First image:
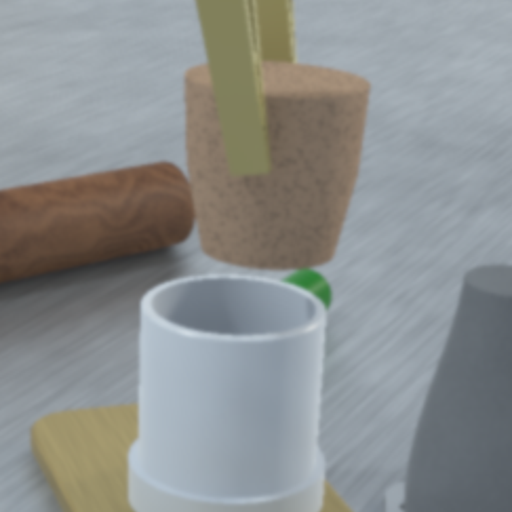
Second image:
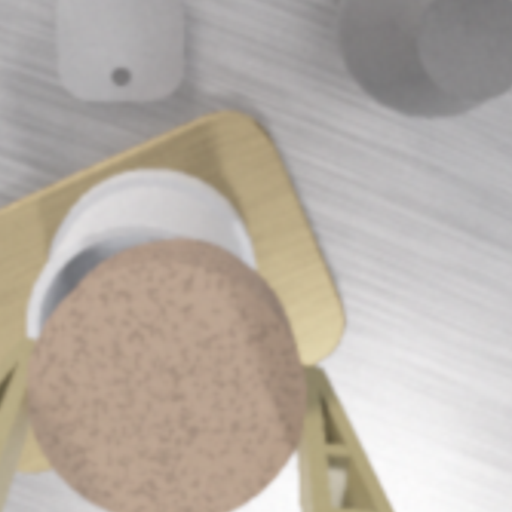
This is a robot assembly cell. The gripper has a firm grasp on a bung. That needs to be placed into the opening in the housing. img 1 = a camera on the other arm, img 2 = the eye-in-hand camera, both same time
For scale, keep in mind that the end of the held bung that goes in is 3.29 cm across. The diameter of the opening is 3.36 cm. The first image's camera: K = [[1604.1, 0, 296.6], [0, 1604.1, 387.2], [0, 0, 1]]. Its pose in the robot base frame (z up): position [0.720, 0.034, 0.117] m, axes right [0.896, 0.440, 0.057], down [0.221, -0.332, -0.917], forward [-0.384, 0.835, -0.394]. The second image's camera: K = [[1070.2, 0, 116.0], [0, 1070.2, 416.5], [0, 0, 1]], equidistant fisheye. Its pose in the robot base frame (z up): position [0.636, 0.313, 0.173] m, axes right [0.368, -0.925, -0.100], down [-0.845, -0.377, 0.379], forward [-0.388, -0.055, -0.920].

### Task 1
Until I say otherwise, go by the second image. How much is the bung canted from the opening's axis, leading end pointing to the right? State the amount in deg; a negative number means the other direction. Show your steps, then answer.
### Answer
Leading end at (184, 321)
30 mm back along its center line: (167, 391)
If it were straight, that would be at (174, 392)
The difference has a component of 7.4 px to the left
At about 7.97 px/mm, that's 7.4 / 7.97 = 0.9 mm
Its tail end leans asin(0.9 / 30) = 2° that way, so its leading end points to the right
Answer: +2
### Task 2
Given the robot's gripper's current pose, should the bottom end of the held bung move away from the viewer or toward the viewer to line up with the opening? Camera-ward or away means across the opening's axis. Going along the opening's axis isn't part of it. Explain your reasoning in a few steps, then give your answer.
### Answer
The second image: leading end at (184, 321), opening at (136, 332)
The first image: leading end at (267, 250), opening at (233, 305)
Let g be the gap along the axis, d the offset away from the second image's camera, and s the offset to the right in the second image
s ≈ 7.0 mm
In the second image it looks -3.5 mm out along the axis: 0.32 g + 0.95 d - 0.06 s = -3.5
In the first image it looks 11.0 mm out along the axis: 0.94 g + 0.1 d - 0.34 s = 11.0
Solving: g = 15.1 mm, d = -8.3 mm
Answer: away
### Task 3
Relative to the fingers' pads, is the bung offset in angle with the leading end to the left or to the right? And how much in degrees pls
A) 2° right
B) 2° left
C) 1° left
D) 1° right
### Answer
A
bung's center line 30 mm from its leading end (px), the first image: (276, 96)
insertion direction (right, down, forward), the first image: [-0.06, 0.92, 0.39]
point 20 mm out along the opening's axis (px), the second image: (126, 373)
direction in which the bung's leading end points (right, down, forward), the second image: [0.13, -0.37, 0.92]
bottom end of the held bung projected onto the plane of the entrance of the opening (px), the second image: (187, 294)
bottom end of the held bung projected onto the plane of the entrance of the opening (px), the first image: (263, 322)
